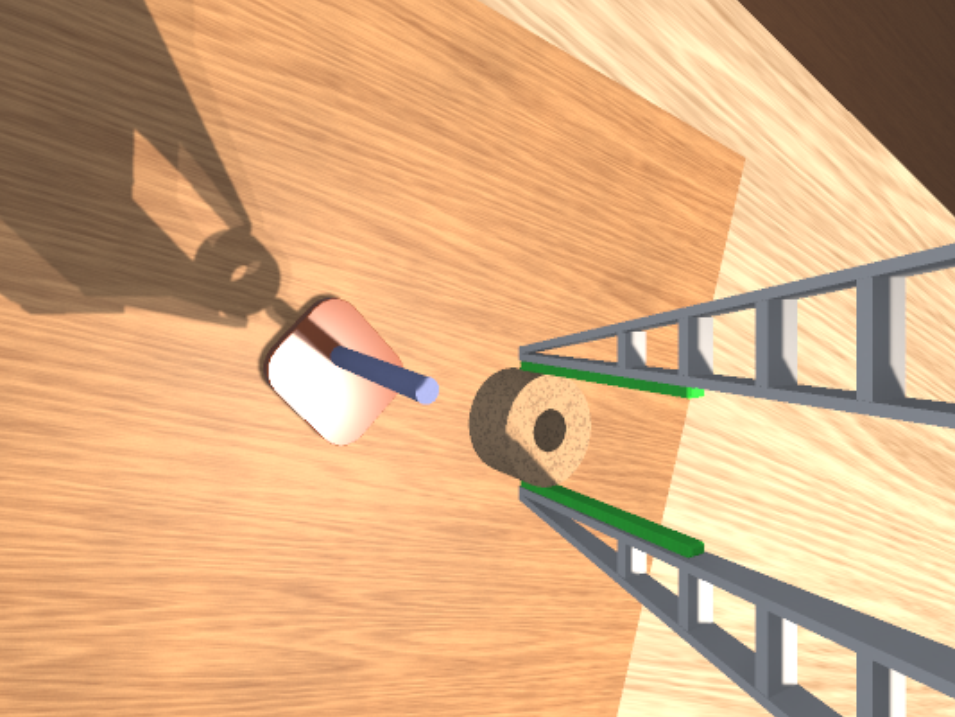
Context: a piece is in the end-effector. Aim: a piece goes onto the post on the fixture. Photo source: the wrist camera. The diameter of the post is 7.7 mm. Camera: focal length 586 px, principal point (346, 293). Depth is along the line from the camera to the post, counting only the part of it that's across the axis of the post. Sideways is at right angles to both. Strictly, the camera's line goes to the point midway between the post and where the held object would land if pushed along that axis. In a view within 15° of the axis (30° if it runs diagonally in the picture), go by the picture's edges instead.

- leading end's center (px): (510, 419)
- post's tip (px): (427, 390)
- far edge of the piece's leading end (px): (546, 433)
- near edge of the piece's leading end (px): (471, 403)
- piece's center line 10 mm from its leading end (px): (541, 428)
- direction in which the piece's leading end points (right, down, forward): [-0.43, 0.00, 0.90]
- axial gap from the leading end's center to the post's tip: 33.0 mm
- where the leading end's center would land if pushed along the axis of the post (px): (431, 388)
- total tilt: 4 degrees
